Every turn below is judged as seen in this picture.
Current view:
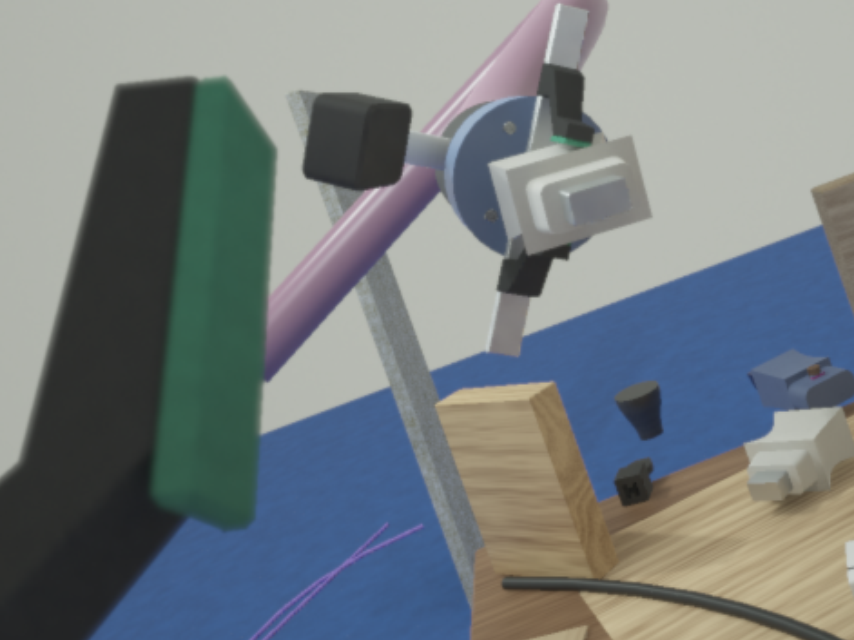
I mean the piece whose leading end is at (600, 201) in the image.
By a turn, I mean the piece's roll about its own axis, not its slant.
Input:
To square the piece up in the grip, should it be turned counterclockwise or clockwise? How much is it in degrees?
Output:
clockwise, 26°
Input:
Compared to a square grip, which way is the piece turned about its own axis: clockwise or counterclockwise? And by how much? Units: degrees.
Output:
counterclockwise, 26°
